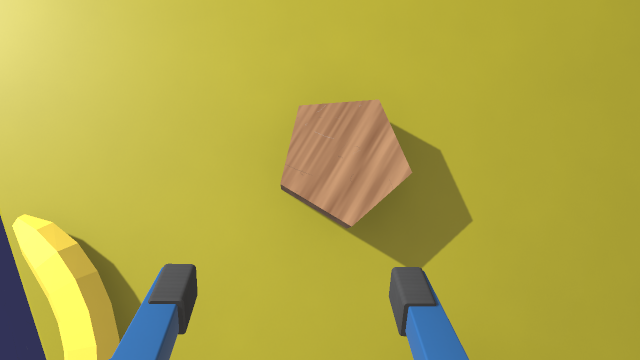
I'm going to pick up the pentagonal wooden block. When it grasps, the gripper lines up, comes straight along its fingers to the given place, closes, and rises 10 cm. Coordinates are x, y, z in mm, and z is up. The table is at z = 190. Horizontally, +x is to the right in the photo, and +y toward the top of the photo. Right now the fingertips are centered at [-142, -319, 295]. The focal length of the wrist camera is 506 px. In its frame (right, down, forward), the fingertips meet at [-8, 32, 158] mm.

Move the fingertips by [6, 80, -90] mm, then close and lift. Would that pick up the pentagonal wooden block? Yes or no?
No

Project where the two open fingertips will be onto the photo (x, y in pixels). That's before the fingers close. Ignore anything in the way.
[247, 107] and [364, 111]

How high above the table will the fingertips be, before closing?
15 mm

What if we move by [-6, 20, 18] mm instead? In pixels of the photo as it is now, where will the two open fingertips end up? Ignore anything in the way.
[166, 210] and [380, 214]

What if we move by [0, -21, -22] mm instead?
[206, 337] and [378, 338]

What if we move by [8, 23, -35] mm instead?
[236, 212] and [391, 215]

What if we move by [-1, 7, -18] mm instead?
[206, 257] and [378, 259]

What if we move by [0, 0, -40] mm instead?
[216, 273] and [370, 275]

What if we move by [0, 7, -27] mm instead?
[211, 256] and [375, 258]

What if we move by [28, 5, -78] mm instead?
[289, 258] and [416, 259]
